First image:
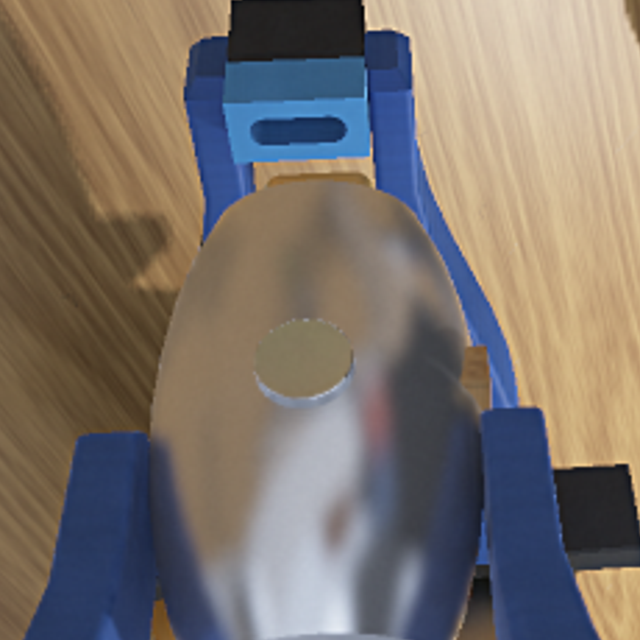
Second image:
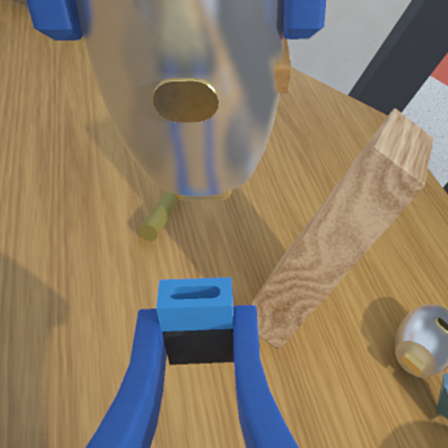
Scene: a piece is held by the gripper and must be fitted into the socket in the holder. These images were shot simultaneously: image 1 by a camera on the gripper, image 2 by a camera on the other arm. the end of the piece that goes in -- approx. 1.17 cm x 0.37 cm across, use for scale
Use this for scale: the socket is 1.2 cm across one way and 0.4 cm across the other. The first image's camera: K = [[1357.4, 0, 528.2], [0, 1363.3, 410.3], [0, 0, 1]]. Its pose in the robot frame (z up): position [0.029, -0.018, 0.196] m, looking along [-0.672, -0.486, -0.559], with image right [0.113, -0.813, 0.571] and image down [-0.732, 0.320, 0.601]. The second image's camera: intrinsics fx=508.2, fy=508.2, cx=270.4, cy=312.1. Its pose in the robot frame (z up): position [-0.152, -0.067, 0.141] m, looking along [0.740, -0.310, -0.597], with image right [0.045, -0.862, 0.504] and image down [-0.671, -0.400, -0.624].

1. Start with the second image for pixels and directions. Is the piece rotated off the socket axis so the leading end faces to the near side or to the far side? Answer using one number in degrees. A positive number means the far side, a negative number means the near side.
6
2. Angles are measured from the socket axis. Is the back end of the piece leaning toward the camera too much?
Yes
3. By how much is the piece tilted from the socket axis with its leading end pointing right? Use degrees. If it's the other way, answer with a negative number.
1
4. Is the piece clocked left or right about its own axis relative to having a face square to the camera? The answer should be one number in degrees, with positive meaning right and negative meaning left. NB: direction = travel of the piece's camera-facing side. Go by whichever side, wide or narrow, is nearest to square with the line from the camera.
-5
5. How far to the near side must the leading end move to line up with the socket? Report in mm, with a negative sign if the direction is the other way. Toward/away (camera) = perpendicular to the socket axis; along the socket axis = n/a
9
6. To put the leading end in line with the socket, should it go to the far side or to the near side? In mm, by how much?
near side, 9 mm
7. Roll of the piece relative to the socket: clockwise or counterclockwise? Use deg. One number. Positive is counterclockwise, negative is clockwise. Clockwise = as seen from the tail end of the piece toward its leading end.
0
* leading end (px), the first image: [318, 184]
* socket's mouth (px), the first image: [298, 131]
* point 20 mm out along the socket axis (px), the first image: [295, 242]
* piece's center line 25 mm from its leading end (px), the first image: [319, 372]
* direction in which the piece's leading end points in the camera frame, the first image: [-0.09, -0.83, 0.55]
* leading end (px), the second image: [203, 194]
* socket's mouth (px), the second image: [194, 292]
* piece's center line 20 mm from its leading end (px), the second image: [194, 111]
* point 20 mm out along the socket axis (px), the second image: [185, 225]
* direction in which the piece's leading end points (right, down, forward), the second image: [-0.02, 0.57, 0.82]
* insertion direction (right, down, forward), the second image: [-0.02, 0.65, 0.76]
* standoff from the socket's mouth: 21 mm
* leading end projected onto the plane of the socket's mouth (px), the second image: [210, 265]
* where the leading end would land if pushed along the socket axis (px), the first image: [320, 68]
